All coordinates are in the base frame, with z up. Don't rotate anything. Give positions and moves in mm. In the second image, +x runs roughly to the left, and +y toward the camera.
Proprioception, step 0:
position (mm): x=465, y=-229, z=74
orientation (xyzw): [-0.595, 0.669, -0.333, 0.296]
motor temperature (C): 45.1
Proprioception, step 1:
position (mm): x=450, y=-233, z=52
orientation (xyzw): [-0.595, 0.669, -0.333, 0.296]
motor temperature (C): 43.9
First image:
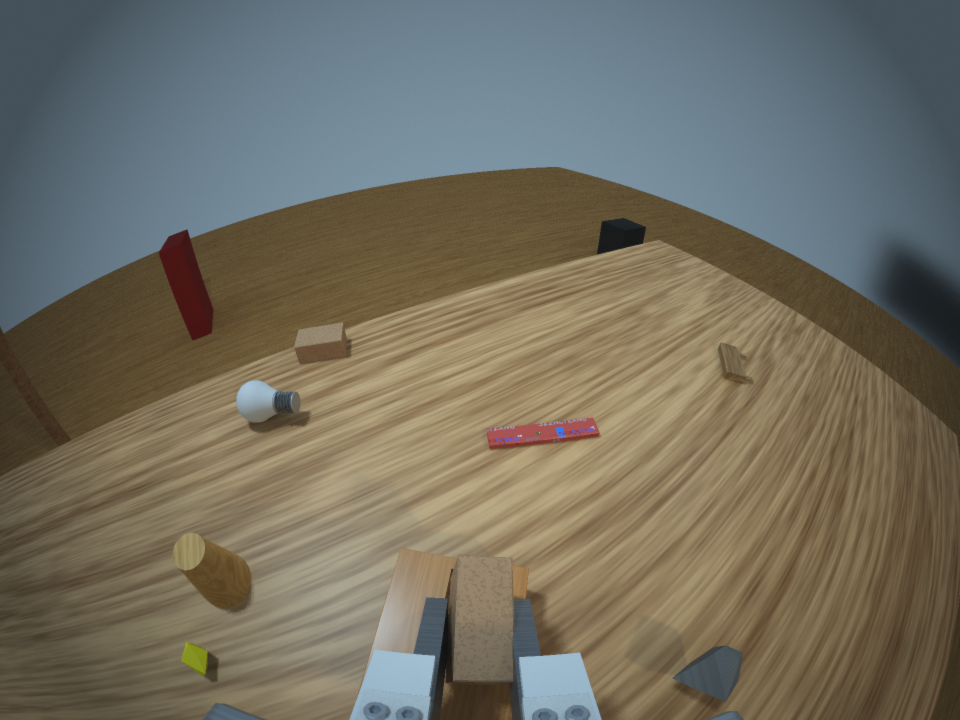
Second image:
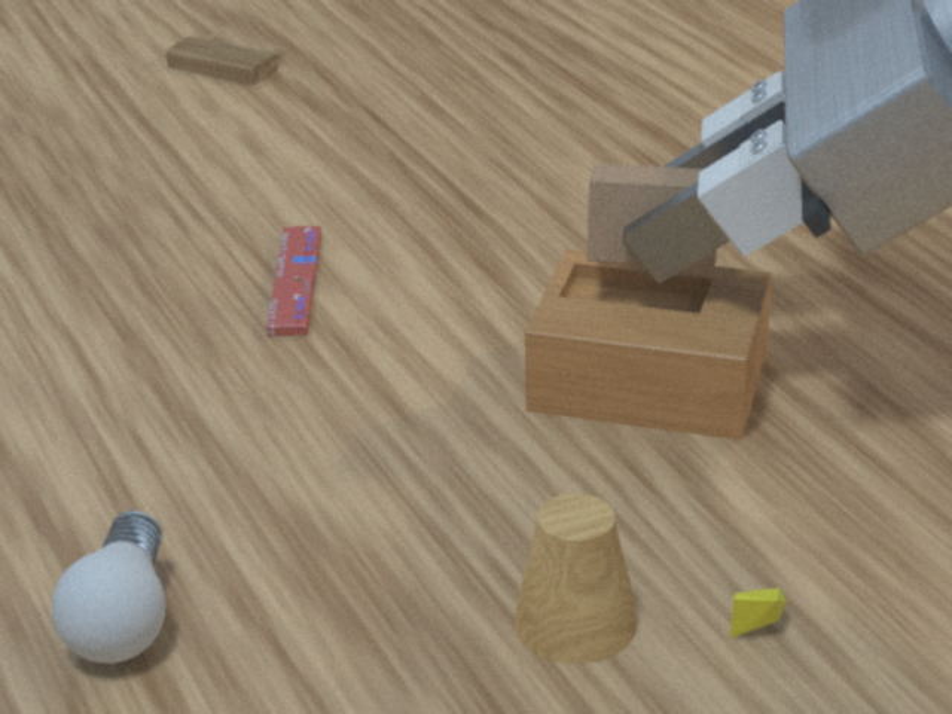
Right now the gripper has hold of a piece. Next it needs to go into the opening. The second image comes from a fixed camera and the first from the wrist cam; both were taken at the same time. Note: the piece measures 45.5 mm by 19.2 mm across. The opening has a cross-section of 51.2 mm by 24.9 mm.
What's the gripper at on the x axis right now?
450
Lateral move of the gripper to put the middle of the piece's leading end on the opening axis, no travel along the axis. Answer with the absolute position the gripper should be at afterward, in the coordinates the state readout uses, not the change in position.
x=456, y=-232, z=52
